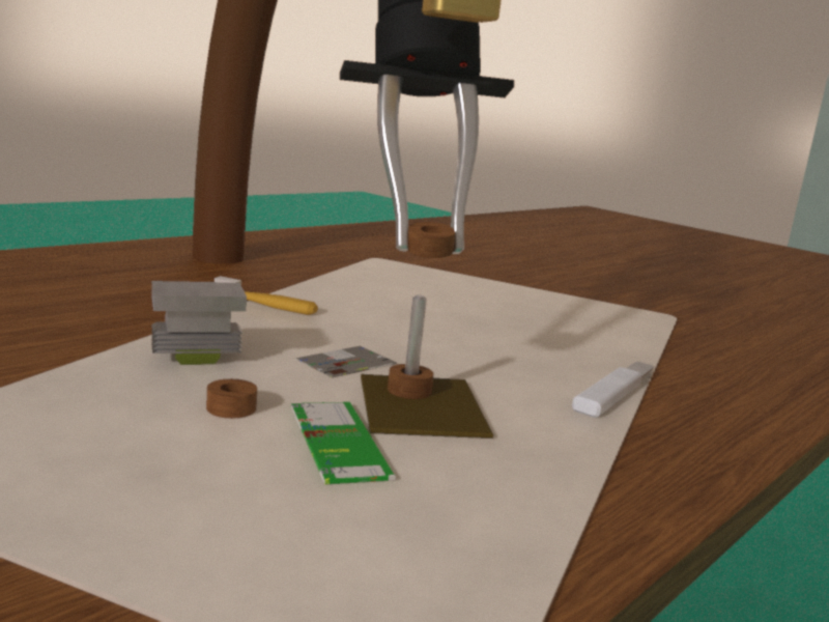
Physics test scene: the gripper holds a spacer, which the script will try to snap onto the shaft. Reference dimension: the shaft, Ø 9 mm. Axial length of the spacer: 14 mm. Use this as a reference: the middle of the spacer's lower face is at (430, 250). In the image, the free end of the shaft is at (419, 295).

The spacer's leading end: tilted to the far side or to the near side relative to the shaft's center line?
far side
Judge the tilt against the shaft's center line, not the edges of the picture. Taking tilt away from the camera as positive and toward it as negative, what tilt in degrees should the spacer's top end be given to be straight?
+9°
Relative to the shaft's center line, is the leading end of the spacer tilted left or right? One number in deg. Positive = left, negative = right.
-1
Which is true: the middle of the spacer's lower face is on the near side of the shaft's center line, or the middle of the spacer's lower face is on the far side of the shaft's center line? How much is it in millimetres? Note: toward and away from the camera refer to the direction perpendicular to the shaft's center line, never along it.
Can't tell exactly from this view: probably between 1.0 mm to the far side and 13.0 mm to the far side. I'd look again from closer, or from another side.
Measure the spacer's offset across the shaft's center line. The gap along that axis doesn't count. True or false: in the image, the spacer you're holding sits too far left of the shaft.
False
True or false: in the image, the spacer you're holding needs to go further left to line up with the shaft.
True
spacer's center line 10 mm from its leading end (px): (431, 234)
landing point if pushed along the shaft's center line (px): (425, 295)
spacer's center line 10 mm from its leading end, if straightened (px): (431, 234)
